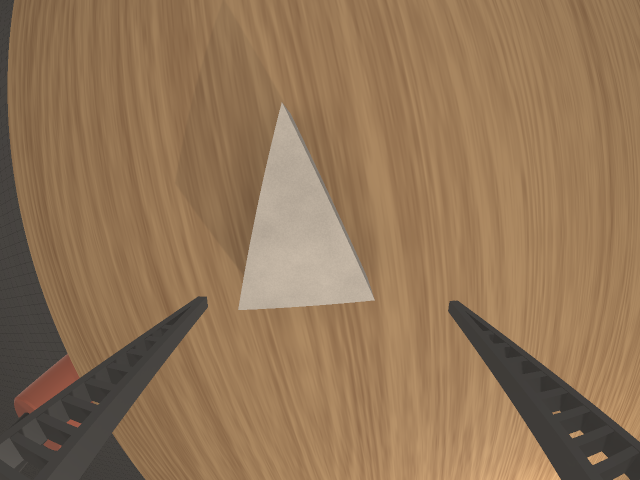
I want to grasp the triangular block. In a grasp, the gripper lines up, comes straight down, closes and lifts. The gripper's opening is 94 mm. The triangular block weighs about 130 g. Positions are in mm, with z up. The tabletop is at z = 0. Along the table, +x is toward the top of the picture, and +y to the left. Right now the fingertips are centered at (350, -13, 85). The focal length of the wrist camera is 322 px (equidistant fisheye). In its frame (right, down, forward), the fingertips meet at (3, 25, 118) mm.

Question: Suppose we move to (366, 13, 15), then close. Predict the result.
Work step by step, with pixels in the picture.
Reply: Open fingertips: (207, 227) and (366, 229)
Their height above the table: 15 mm
Way in: clear.
The fingers overlap it by 22 mm from their tips.
Width at the pads: 48 mm
Once gripped, the pads press on it about 20° from head-on.
Weight: about 130 g
Center of mass: (300, 235), 3 mm horizontally from the middle of where it's gripped
The pads can hold that.
Answer: It's held firmly, and lifts cleanly.
